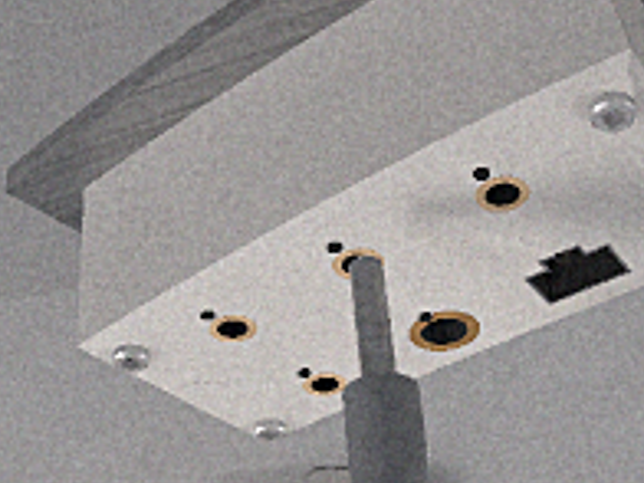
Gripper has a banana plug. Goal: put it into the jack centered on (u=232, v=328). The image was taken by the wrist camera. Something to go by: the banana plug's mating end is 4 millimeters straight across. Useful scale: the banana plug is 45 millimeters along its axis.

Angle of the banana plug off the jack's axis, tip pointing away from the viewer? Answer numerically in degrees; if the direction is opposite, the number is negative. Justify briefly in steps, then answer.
If it were straight, the banana plug would be seen about 52° from end-on
It's seen about 52° from end-on
Its tail end leans 52 - 52 = 0°
Answer: 0

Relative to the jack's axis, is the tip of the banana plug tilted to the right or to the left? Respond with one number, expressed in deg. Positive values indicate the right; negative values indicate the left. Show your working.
Tip at (365,262)
20 mm back along its center line: (382,408)
If it were straight, that would be at (382,408)
The difference has a component of 0.0 px to the right
At about 9.27 px/mm, that's 0.0 / 9.27 = 0.0 mm
Its tail end leans asin(0.0 / 20) = 0° that way
Answer: 0

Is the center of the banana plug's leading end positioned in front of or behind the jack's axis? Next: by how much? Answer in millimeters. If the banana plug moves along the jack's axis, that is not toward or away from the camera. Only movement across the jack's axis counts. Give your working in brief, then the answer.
Tip at (365,262), jack at (232,328)
Gap along the axis ≈ 7.8 mm
Pushed straight in, it lands at (359,212)
Its miss has a component of 106.7 px toward the viewer
Scale that way ≈ 4.62 px/mm
Offset = 106.7 / 4.62 = 23.1 mm
Answer: 23.1 mm in front
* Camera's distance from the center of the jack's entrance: 15.2 cm
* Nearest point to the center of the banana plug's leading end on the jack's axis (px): (235,375)
